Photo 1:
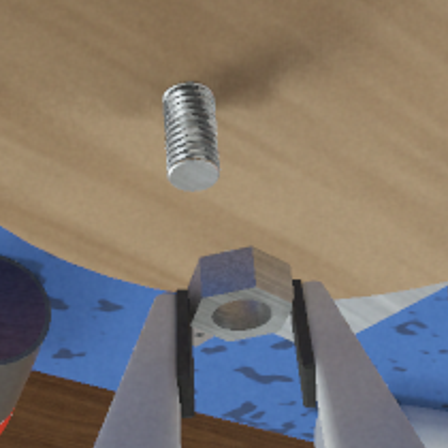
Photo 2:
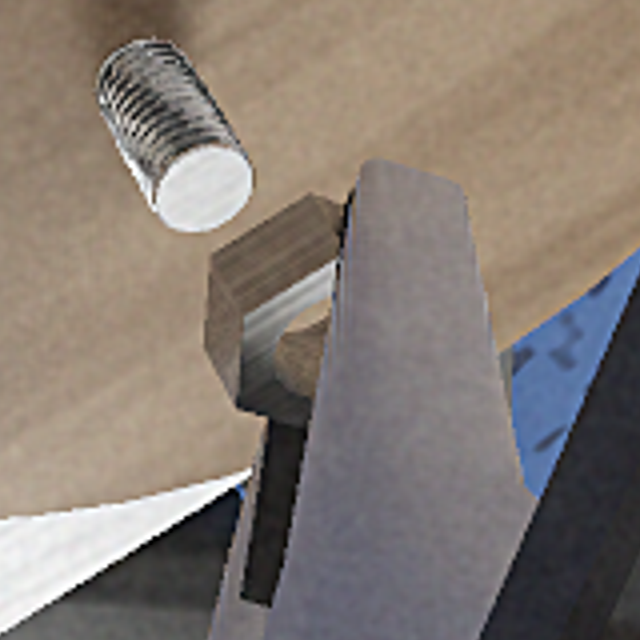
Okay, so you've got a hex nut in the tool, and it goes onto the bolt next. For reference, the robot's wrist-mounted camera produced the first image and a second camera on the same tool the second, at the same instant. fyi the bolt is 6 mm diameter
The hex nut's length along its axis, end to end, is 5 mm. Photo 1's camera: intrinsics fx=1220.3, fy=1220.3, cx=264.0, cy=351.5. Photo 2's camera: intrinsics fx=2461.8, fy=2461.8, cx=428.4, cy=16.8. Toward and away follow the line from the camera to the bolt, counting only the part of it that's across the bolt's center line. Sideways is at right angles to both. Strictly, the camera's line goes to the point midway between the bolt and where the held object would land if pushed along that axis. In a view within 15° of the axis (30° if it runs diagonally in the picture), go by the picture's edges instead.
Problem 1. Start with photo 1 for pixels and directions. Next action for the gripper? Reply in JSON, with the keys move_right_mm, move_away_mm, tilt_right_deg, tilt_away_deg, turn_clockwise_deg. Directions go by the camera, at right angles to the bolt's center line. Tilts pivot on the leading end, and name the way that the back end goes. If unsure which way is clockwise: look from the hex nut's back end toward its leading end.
{"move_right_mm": -4.0, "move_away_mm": 1.1, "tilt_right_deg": 0, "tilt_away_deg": 0, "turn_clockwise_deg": 0}
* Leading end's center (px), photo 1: (238, 273)
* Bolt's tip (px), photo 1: (193, 176)
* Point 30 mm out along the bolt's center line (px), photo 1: (210, 423)
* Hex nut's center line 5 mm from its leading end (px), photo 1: (242, 314)
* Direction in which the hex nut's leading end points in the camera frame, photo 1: [-0.08, -0.88, 0.47]
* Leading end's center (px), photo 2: (297, 281)
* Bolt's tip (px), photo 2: (204, 190)
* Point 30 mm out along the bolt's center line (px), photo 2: (421, 573)
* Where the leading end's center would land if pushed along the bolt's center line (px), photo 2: (207, 127)
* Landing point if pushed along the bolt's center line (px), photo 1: (229, 167)
